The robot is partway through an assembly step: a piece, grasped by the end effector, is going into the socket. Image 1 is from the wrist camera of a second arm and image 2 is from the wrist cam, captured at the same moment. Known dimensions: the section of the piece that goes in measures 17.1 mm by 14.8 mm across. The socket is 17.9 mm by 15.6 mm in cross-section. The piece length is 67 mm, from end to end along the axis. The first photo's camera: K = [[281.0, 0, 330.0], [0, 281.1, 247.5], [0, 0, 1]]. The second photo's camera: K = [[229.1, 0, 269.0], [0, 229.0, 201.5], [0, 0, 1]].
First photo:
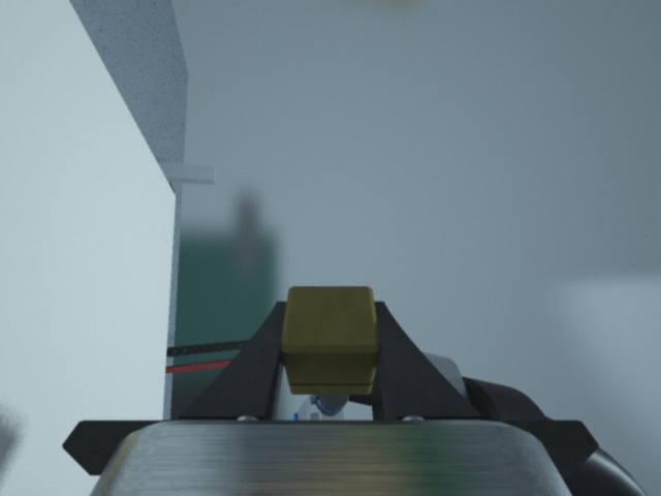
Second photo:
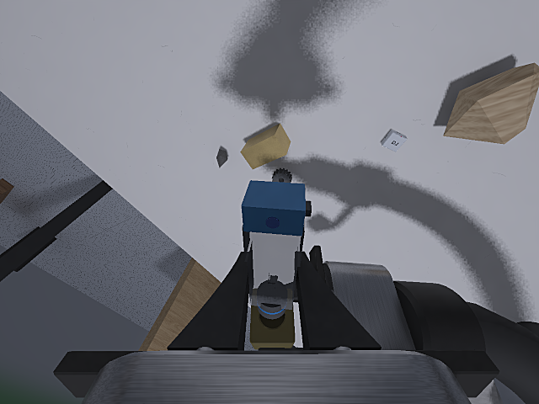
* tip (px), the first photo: (335,391)
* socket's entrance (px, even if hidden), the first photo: (330,361)
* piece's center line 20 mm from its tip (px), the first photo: (324,407)
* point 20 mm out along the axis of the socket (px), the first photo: (330,382)
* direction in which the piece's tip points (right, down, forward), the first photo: [0.29, -0.73, -0.61]
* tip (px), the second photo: (271,305)
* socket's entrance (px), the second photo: (272,314)
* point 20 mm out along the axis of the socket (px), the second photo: (272,305)
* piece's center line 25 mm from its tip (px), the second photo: (272,273)
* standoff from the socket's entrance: 30.3 mm
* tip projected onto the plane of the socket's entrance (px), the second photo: (272,318)
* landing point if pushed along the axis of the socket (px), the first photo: (336,361)
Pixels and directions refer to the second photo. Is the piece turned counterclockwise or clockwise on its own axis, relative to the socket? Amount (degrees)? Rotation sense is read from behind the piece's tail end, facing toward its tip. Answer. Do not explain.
6 degrees clockwise
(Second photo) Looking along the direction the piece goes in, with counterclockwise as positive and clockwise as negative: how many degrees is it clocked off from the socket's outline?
-6°
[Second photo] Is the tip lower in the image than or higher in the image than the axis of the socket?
lower
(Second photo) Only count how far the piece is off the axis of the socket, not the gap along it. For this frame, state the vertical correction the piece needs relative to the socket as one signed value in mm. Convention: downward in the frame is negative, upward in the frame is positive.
+2.4 mm
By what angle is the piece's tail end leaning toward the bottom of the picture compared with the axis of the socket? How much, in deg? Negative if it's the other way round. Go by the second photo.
-17
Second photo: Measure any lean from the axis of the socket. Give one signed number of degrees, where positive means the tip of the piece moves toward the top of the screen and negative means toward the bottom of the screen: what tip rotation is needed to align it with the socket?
17
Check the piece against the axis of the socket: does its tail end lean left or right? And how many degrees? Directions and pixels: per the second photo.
1 degree right
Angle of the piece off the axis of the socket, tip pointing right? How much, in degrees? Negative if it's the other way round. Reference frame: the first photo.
17
